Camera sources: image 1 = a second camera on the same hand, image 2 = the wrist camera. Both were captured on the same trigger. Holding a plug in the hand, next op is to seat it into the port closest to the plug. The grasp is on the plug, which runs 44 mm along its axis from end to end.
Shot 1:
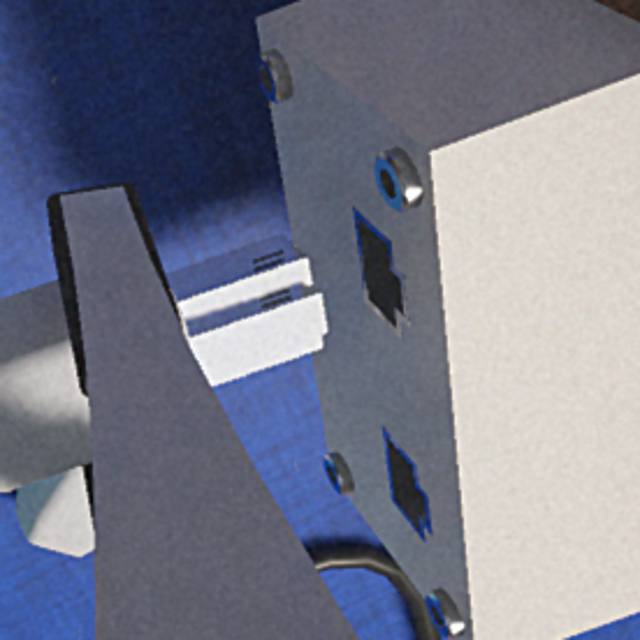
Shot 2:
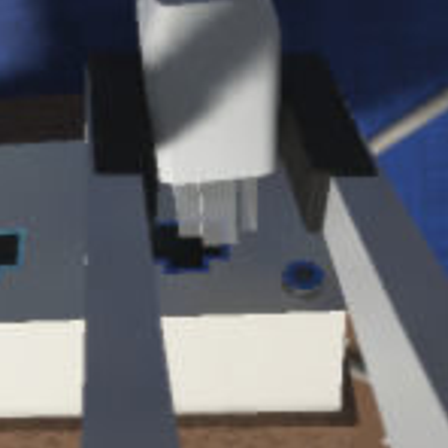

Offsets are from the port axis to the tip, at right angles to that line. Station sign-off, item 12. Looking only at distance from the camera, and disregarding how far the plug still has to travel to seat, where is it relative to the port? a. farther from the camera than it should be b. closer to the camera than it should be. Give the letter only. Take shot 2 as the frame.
b
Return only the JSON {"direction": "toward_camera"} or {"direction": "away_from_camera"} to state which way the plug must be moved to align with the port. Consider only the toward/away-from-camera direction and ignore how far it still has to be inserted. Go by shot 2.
{"direction": "away_from_camera"}
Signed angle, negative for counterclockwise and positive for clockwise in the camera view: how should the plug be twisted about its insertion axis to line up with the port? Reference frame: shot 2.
4°
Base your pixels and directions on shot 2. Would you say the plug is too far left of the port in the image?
No
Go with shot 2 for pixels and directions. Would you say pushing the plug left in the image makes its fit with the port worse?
No
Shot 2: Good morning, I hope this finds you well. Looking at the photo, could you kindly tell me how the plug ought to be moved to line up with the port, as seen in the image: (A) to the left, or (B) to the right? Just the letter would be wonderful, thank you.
A
